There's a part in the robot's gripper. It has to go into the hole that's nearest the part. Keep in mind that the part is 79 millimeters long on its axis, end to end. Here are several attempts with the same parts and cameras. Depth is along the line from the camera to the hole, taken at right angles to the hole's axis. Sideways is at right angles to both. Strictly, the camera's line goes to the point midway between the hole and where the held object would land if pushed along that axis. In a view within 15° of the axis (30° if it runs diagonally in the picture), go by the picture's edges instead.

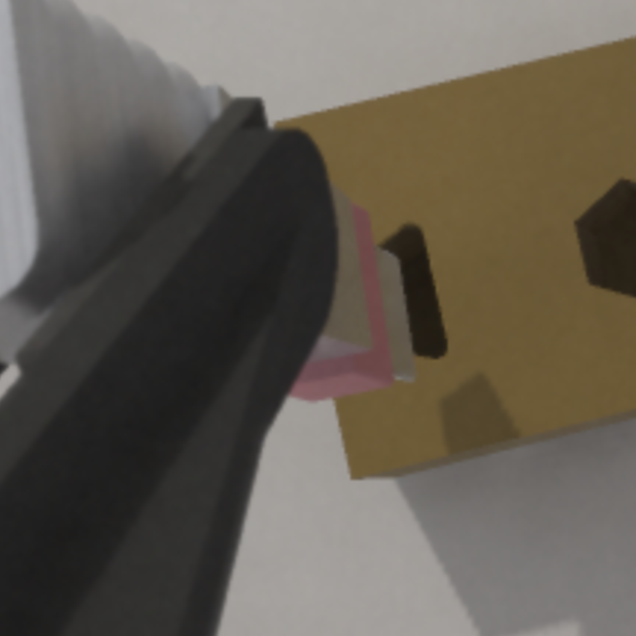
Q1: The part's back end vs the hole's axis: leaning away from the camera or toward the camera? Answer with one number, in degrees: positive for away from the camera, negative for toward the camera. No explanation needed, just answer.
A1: 3
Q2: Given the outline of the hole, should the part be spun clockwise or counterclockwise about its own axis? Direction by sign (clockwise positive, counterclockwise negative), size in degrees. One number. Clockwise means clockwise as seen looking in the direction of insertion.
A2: -3
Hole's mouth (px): (402, 296)
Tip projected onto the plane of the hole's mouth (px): (409, 330)
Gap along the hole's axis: 9.5 mm

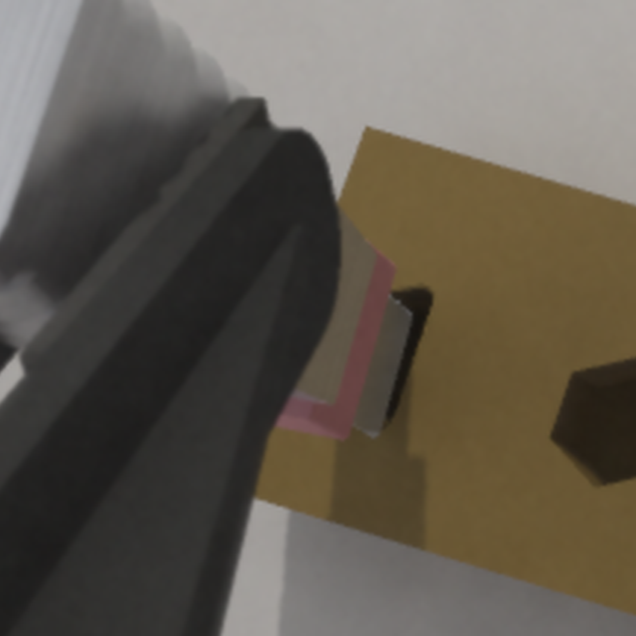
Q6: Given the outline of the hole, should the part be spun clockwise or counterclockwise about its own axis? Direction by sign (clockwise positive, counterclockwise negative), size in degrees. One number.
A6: 6
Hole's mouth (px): (379, 350)
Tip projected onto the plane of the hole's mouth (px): (373, 371)
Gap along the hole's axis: 0.6 mm

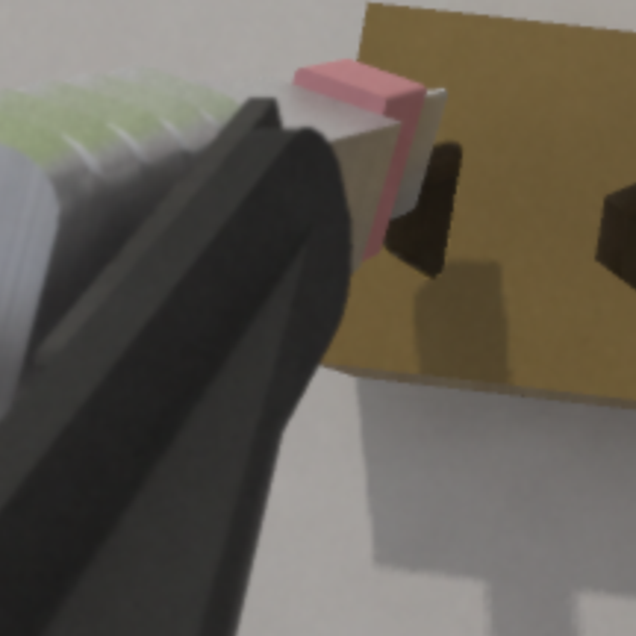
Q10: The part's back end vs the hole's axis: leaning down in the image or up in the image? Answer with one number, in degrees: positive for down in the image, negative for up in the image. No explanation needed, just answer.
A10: 20
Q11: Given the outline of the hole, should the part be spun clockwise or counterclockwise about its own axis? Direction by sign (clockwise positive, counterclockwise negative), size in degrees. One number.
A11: -13
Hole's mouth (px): (419, 206)
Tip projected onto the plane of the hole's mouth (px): (436, 163)
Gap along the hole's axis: 9.4 mm

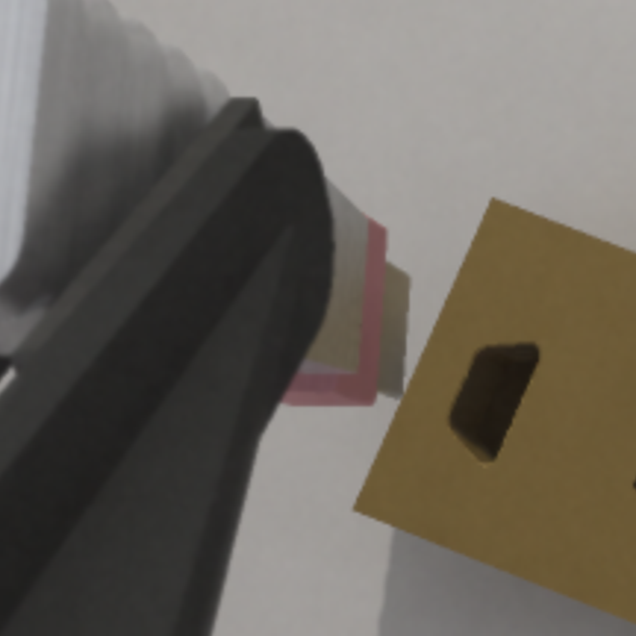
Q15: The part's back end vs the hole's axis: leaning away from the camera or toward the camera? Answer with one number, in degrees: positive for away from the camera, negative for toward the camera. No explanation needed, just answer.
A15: 0
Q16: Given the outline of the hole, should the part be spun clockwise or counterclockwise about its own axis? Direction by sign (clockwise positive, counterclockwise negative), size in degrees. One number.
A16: 21
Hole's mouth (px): (489, 396)
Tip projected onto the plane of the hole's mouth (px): (459, 373)
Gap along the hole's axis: 27.0 mm
